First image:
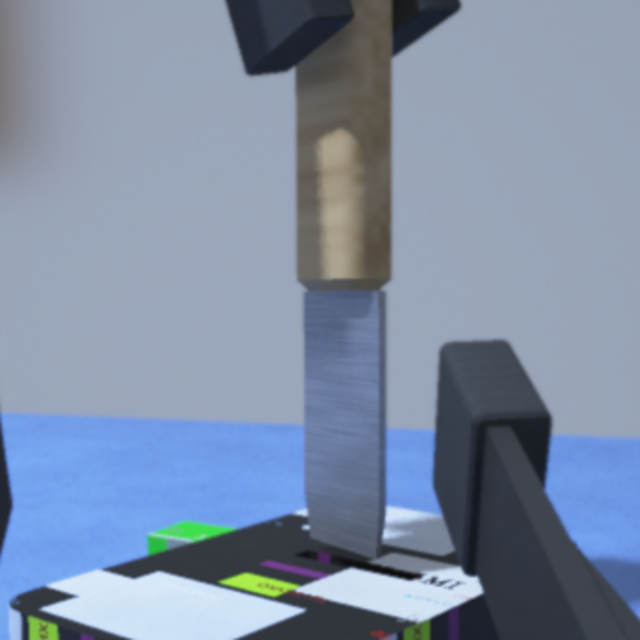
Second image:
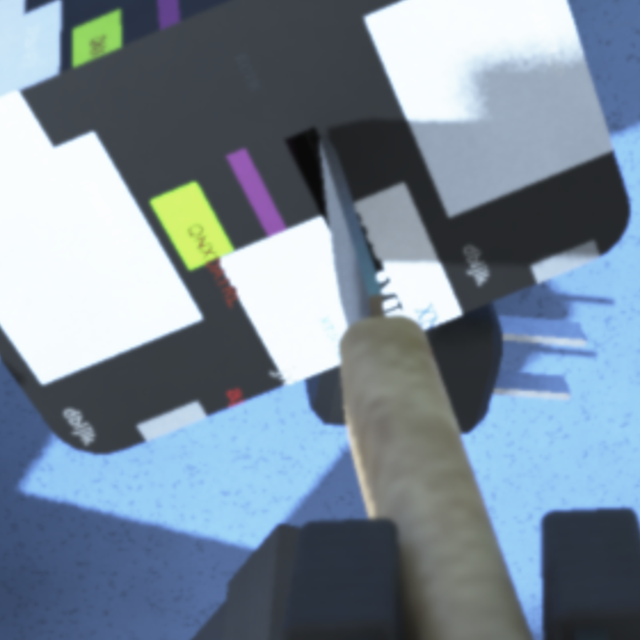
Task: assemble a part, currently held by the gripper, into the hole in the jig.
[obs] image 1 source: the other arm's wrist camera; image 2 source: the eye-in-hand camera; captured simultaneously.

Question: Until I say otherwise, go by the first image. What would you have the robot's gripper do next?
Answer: Tilt the part's back end 3° towards the camera, pivoting on its tip. Twist it 18° counterclockwise, as seen from its back end. Move the part 2 mm right and 2 mm towards the camera. Then guide it straight in.

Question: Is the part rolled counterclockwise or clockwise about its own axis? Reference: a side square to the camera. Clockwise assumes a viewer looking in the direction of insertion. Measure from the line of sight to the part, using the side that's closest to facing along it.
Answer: counterclockwise

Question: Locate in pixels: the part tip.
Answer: (343, 548)

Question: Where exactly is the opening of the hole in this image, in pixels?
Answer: (357, 565)

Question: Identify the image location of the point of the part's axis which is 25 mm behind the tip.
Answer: (343, 404)

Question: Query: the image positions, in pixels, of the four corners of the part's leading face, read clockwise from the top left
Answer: (310, 538), (314, 537), (379, 558), (375, 559)

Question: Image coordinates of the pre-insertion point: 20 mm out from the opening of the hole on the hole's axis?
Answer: (356, 450)

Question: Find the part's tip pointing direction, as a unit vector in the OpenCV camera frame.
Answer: [0.01, 1.00, 0.06]

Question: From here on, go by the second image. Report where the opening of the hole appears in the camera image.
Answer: (335, 207)

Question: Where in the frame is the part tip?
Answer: (329, 201)

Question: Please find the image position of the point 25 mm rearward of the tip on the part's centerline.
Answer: (357, 292)

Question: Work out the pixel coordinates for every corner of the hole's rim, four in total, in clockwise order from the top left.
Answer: (283, 139), (315, 126), (383, 271), (354, 283)

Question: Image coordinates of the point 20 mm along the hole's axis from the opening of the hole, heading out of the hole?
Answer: (353, 284)

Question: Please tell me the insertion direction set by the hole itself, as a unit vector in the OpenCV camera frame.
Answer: [-0.19, -0.65, 0.74]

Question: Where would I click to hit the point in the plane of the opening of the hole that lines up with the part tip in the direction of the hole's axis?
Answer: (327, 192)

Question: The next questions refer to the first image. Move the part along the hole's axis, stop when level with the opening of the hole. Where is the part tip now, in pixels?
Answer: (343, 562)
